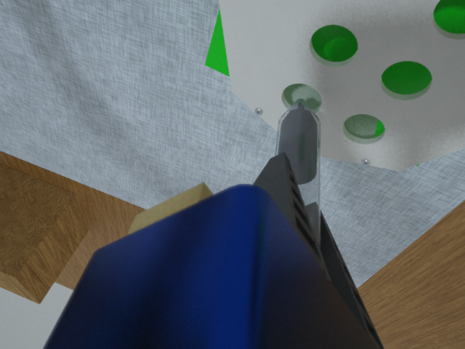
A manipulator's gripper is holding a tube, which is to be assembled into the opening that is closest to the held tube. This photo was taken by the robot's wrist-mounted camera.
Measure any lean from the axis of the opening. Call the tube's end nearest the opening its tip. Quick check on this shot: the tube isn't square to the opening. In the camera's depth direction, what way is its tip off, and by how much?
Away from the camera, 7°
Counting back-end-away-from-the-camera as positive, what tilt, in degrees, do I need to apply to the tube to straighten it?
7 degrees
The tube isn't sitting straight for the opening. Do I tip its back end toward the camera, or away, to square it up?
Away
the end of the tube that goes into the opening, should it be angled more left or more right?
right
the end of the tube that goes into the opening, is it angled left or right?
left
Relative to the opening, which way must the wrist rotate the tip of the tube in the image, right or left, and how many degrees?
Right, 10 degrees
